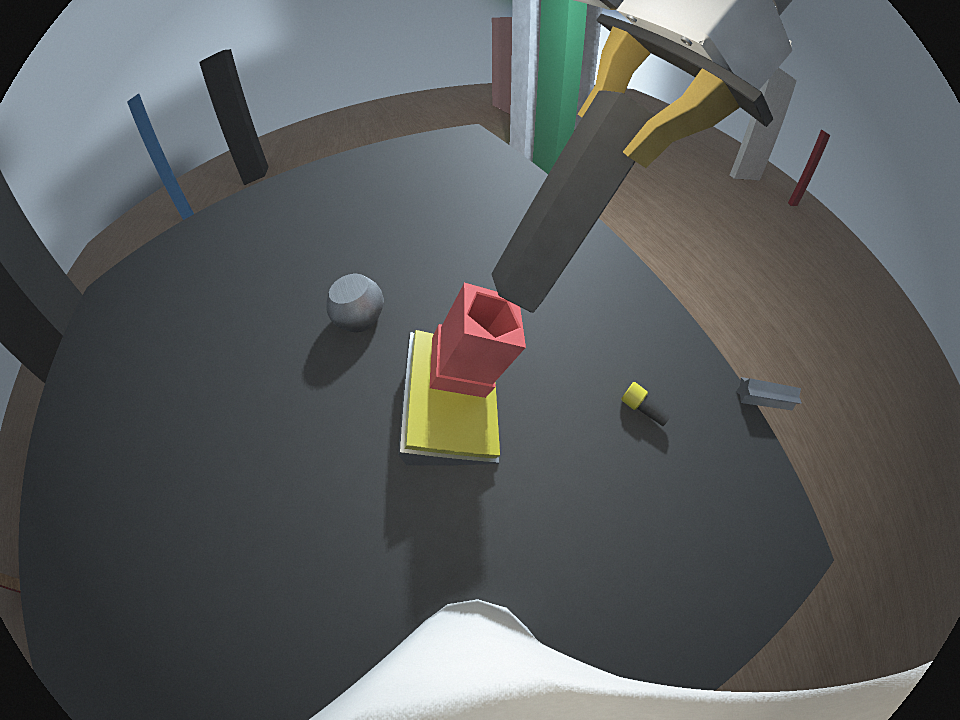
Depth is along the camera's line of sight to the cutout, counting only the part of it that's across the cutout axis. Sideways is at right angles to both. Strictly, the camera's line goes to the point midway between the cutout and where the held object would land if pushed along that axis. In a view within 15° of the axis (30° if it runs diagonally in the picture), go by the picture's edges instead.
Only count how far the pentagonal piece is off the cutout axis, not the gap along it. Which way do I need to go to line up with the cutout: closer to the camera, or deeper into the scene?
Deeper into the scene.

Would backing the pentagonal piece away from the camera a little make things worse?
No

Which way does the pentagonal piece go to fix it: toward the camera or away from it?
Away from the camera, 3.6 mm.

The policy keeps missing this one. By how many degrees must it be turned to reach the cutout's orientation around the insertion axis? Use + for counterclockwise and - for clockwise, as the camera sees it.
-19.6°

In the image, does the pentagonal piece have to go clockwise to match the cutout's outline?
Yes.

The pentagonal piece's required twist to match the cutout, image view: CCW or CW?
CW

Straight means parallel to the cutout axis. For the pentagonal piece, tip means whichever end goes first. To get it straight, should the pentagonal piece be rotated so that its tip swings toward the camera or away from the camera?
Away from the camera

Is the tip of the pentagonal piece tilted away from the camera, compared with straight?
No

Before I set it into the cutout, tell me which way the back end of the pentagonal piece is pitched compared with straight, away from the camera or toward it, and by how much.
Away from the camera by 12.6°

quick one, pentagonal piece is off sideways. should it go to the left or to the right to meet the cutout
to the left
